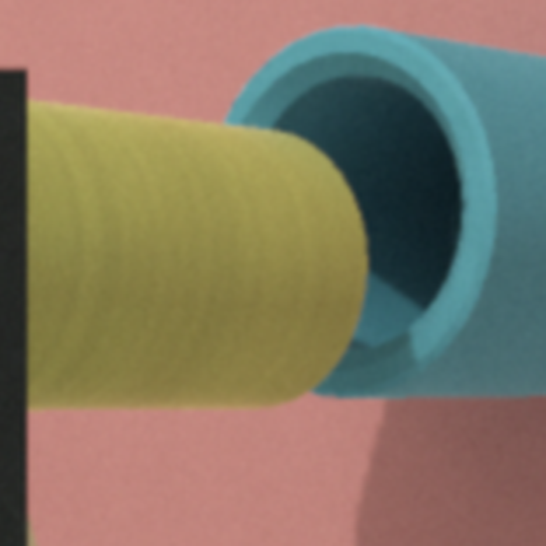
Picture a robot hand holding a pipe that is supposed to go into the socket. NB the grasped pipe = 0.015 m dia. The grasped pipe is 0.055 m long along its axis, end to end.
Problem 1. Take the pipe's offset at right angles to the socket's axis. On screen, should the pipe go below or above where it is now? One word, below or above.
above
